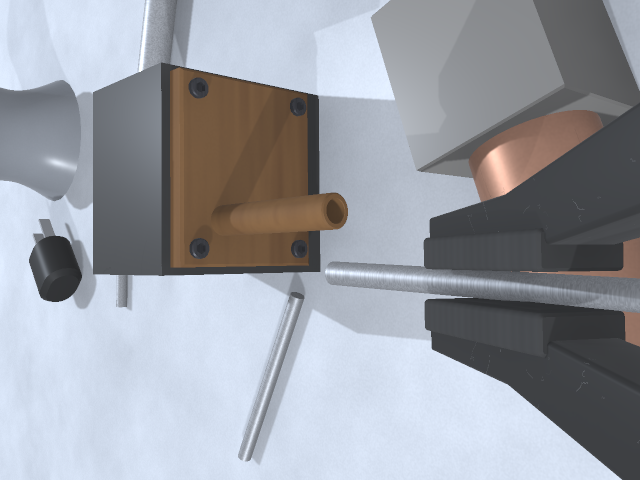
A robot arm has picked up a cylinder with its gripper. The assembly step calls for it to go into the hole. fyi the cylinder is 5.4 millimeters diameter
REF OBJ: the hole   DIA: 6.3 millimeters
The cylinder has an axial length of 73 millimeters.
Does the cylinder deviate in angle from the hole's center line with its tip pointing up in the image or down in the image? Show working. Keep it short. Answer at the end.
Tip at [333, 273]
50 mm back along its center line: [531, 287]
If it were straight, that would be at [528, 275]
The difference has a component of 12.7 px down in the image
At about 5.66 px/mm, that's 12.7 / 5.66 = 2.2 mm
Its rear end leans asin(2.2 / 50) = 3° that way, so its tip points up in the image
Final answer: Up
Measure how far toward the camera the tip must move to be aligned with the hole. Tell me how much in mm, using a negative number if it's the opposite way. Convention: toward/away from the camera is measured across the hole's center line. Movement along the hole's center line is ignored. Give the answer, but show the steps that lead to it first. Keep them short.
Tip at [333, 273], hole at [335, 210]
Gap along the axis ≈ 9.2 mm
Pushed straight in, it lands at [307, 272]
Its miss has a component of 31.3 px toward the camera
Scale that way ≈ 3.0 px/mm
Offset = 31.3 / 3.0 = 10.4 mm
Final answer: -10.4
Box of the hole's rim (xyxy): [326, 198, 344, 223]
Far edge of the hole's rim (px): [344, 210]
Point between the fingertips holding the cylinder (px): [457, 283]
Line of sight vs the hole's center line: 44 degrees
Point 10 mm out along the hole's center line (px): [364, 208]
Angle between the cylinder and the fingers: 28 degrees
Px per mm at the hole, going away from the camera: 2.9
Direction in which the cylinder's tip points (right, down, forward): [-0.69, -0.02, 0.73]
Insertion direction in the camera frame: [-0.67, 0.03, 0.74]
